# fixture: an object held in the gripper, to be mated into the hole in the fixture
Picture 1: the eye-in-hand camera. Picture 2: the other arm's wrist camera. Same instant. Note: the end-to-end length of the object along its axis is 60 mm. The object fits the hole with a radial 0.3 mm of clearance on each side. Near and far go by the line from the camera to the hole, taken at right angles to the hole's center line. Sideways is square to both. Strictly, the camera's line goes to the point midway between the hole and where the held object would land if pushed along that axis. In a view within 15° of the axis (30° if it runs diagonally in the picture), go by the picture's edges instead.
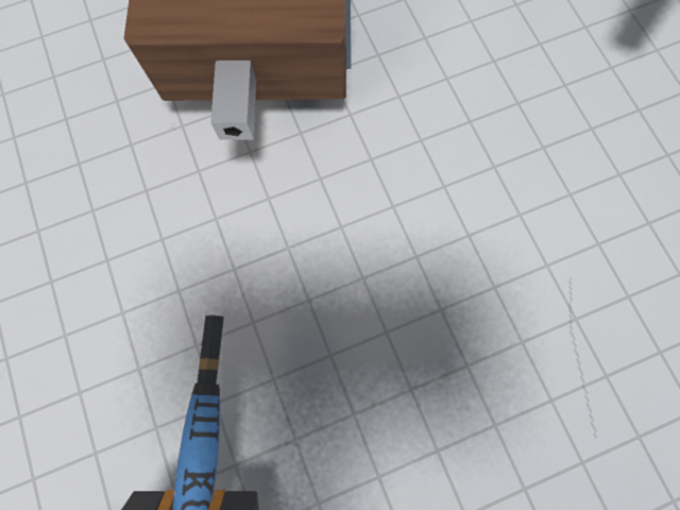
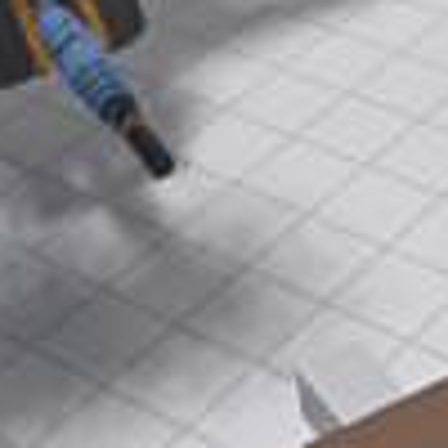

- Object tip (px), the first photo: (215, 316)
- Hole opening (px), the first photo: (232, 131)
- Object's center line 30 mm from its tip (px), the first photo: (194, 487)
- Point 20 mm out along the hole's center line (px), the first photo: (227, 218)
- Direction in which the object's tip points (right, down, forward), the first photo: [0.04, -0.95, 0.30]
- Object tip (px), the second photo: (162, 169)
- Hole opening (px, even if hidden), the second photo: (329, 377)
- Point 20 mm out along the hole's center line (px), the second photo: (242, 278)
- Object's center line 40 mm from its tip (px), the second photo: (50, 19)
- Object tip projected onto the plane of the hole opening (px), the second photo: (329, 357)
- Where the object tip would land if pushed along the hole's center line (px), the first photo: (228, 124)
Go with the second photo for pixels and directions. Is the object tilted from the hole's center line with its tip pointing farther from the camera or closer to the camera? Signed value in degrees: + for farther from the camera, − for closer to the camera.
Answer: 0
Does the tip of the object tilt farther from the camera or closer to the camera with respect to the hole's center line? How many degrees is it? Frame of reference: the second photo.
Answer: 0°
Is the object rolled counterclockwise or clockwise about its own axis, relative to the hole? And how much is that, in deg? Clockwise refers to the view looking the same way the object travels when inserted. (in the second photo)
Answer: Hard to tell from this view: probably between 0° and 30° counterclockwise. A closer look or another angle would help.
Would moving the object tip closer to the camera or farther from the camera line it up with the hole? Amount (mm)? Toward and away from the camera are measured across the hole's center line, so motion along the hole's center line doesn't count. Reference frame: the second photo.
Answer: Farther, 2 mm
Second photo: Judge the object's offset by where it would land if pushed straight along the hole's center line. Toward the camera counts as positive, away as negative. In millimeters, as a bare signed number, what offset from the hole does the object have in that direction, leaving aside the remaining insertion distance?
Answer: 2
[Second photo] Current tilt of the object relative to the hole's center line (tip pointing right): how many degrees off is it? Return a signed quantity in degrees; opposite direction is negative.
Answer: -3
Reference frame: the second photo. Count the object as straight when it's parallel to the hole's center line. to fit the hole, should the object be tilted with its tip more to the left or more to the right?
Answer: right
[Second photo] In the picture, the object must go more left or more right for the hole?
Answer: More left
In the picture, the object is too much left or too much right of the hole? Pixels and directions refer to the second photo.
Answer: Too much right
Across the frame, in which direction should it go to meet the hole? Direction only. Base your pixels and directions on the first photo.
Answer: right
